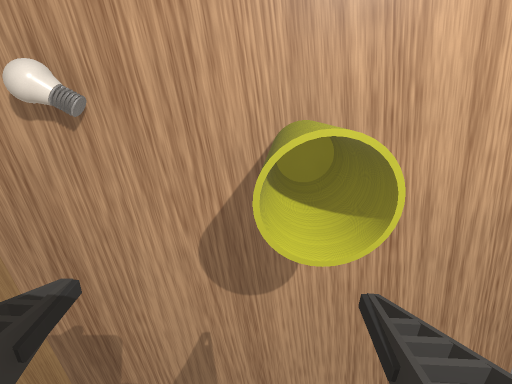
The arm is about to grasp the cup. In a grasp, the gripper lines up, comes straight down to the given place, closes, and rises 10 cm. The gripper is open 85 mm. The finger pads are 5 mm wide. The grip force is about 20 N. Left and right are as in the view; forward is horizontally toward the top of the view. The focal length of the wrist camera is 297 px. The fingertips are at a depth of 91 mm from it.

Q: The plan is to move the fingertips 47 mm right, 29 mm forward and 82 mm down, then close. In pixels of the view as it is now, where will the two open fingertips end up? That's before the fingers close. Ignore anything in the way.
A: (246, 136) and (409, 144)

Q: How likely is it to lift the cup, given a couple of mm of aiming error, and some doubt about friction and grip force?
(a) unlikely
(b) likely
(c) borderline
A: c

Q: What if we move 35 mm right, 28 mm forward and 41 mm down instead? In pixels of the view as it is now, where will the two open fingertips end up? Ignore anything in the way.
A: (211, 160) and (426, 170)

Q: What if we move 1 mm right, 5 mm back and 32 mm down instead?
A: (129, 243) and (336, 253)

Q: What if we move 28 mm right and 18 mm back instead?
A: (176, 330) and (437, 343)

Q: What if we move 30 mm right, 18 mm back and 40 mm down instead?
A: (206, 258) and (394, 268)
